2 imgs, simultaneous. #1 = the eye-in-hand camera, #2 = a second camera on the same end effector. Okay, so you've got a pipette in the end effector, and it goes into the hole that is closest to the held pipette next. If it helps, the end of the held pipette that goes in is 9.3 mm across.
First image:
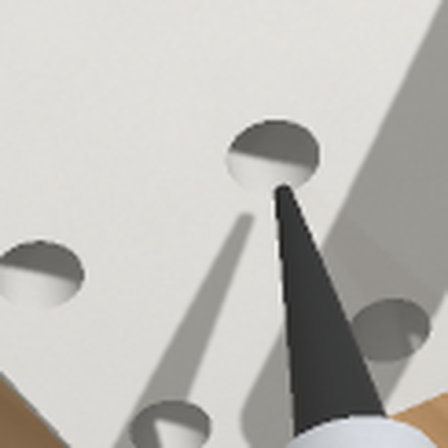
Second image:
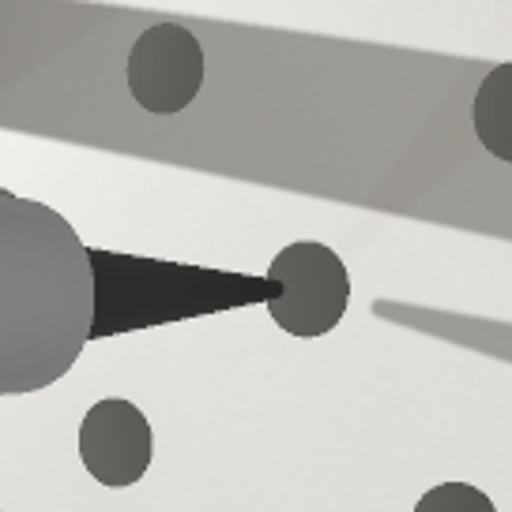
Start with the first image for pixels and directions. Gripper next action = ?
It's lined up and straight, so guide it straight in.
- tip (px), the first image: [283, 191]
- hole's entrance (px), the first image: [273, 158]
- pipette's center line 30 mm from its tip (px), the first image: [332, 392]
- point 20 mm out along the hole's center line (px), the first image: [304, 279]
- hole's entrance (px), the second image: [306, 289]
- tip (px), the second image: [275, 289]
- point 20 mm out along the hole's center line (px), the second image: [200, 291]
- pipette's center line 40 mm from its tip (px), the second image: [23, 295]
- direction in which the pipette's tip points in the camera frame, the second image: [0.68, 0.01, 0.73]
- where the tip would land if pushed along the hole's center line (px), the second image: [305, 288]
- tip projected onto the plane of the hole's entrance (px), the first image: [274, 157]
